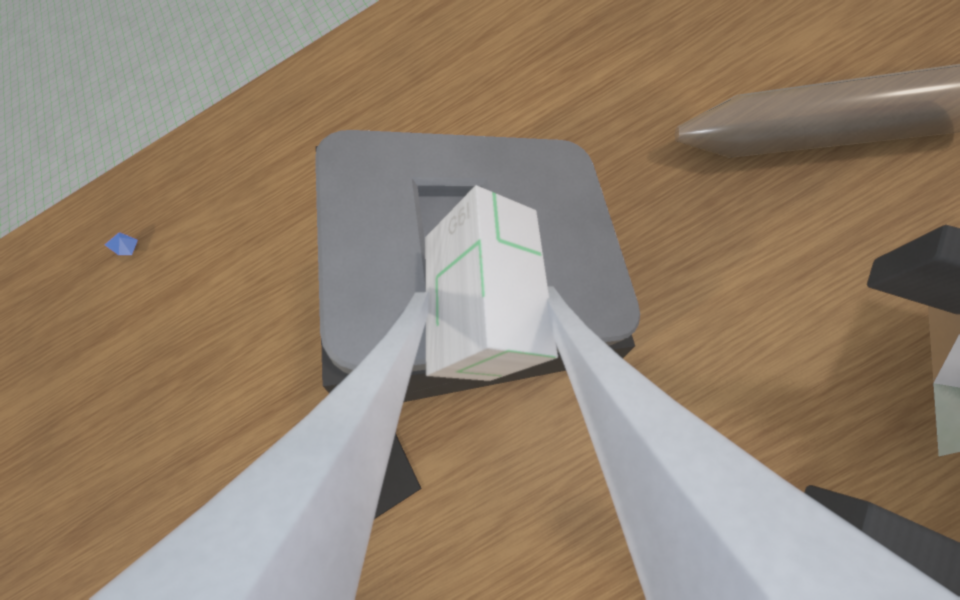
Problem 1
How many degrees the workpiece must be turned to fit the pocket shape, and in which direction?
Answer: 7° counterclockwise

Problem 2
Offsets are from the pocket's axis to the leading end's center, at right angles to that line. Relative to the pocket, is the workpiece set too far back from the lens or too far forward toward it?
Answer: Too far forward toward the lens, 26.7 mm.

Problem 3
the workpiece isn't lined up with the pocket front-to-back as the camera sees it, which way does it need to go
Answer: back, away from the camera

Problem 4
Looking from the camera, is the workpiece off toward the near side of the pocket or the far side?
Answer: Near side

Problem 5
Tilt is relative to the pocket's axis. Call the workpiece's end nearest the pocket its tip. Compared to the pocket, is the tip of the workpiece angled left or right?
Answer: Left.

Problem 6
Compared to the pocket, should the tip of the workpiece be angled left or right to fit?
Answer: Right.

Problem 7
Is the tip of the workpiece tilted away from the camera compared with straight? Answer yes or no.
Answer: no
